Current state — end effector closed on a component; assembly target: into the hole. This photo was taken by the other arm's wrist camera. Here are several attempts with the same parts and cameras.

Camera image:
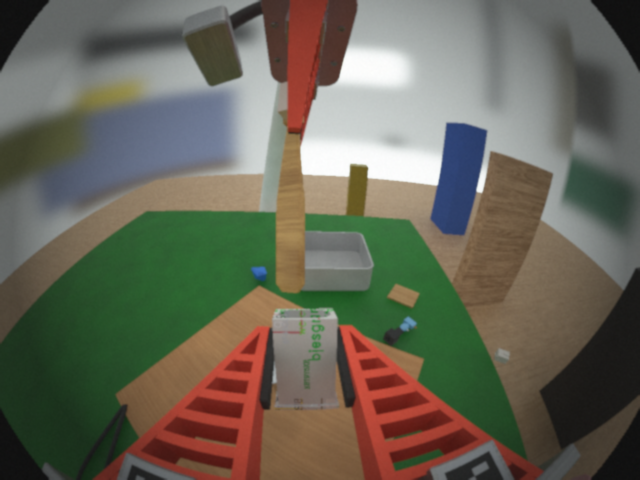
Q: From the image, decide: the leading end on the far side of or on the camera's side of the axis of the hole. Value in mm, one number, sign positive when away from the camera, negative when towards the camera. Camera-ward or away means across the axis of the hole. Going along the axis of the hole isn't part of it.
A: 33.4

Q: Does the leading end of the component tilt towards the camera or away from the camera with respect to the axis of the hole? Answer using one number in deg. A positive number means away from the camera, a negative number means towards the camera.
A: -2

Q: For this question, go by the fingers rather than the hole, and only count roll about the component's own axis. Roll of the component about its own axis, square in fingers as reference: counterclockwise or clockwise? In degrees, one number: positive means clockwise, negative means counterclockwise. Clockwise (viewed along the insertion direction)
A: 22
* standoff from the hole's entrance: 0.6 mm

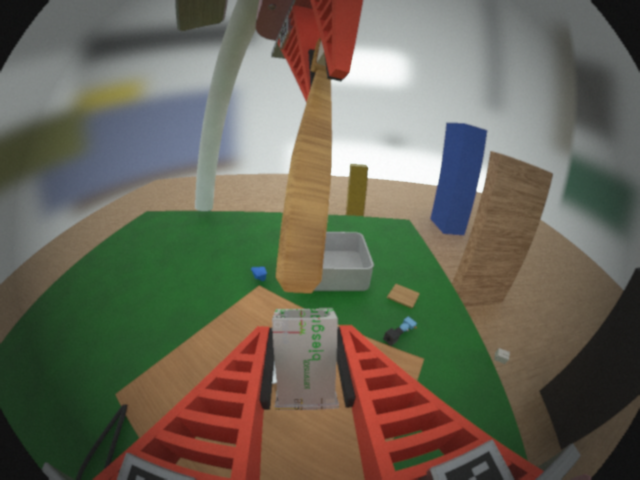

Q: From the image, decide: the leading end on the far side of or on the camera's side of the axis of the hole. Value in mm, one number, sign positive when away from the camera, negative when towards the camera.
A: -5.1

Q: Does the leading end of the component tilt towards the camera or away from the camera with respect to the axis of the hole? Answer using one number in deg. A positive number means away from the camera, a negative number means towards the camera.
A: -4

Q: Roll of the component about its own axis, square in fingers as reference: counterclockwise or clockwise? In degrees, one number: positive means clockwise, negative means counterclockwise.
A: 0
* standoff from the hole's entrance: 9.1 mm

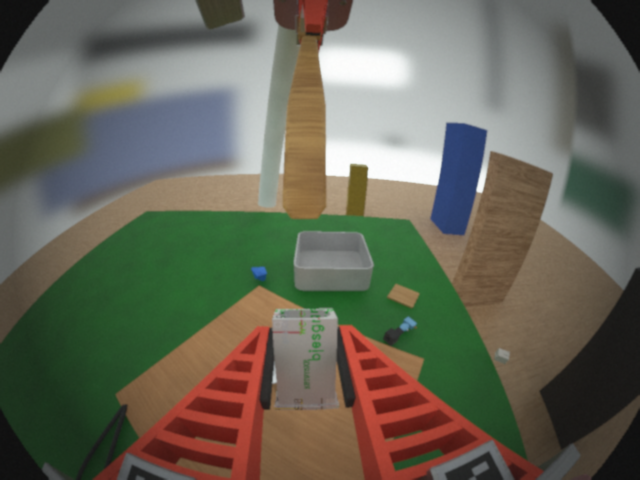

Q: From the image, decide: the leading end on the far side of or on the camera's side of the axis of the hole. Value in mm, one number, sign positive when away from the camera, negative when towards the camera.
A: 0.0

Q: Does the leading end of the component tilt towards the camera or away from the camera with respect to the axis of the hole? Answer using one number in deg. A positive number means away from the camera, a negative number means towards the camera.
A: 0

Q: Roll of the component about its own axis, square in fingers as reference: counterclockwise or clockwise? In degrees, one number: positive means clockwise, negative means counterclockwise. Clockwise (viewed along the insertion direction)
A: 0
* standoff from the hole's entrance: 32.8 mm

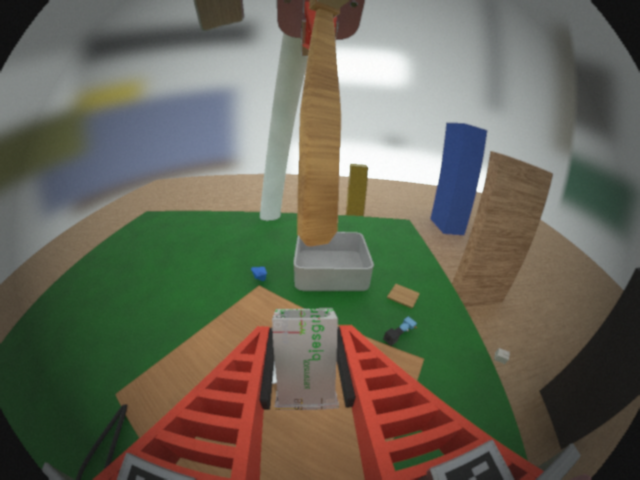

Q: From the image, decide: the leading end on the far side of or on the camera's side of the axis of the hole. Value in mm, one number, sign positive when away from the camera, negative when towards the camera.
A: 2.6

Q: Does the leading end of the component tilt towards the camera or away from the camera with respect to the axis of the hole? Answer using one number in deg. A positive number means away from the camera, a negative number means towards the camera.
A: 17

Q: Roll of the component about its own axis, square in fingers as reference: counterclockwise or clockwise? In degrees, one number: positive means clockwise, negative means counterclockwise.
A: -27
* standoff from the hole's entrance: 24.3 mm

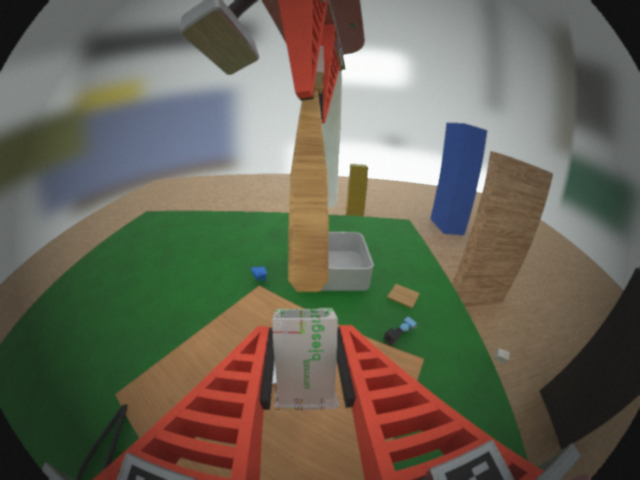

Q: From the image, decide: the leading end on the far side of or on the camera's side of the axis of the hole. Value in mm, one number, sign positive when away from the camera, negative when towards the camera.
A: 7.8

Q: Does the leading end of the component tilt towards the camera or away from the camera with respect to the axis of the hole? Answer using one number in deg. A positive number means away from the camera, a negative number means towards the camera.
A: -3

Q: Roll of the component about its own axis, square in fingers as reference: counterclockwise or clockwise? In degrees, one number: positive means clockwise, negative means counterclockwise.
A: -22
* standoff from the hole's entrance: 6.6 mm

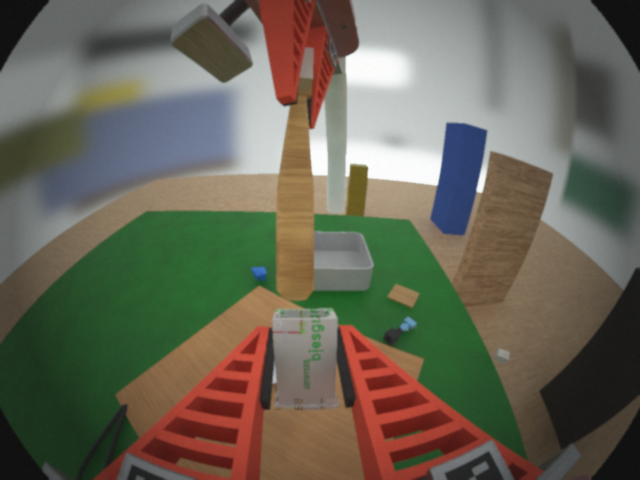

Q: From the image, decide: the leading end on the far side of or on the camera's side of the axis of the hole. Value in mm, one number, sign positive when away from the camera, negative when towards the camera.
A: 14.0

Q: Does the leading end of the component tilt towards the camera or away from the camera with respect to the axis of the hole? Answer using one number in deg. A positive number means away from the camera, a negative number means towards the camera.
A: 1

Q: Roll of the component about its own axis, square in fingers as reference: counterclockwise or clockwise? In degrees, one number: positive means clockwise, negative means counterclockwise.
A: -27
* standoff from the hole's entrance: 1.7 mm

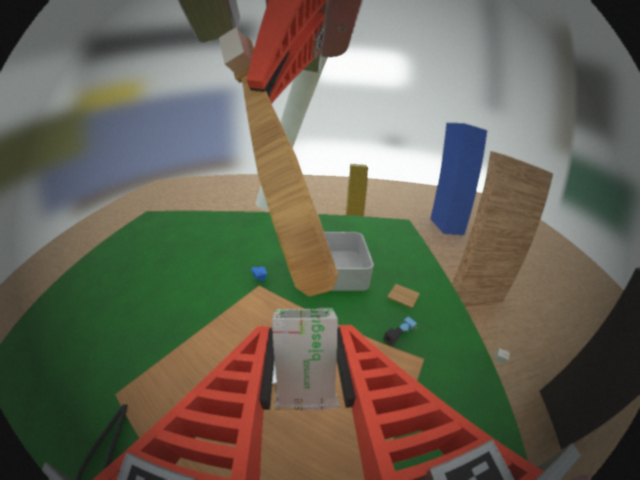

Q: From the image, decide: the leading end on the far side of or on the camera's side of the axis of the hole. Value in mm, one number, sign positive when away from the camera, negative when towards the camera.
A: -2.9

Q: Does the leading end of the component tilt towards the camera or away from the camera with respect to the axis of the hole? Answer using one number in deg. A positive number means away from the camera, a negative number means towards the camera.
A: 1

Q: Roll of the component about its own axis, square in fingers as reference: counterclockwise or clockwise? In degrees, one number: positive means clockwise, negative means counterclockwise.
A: 19
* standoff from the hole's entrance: 8.5 mm

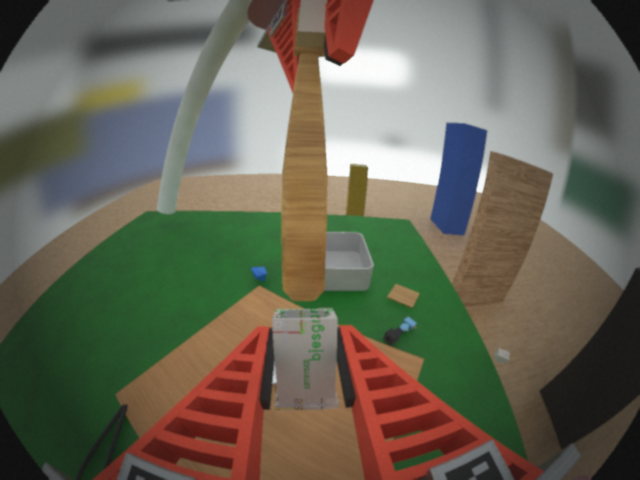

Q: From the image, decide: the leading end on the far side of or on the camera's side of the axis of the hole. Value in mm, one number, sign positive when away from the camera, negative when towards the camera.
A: 4.9

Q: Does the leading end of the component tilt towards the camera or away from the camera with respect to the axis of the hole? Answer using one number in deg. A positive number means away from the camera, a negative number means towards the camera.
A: 13

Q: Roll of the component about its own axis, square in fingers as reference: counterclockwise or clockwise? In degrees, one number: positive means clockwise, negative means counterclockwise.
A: 27
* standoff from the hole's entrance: 4.3 mm
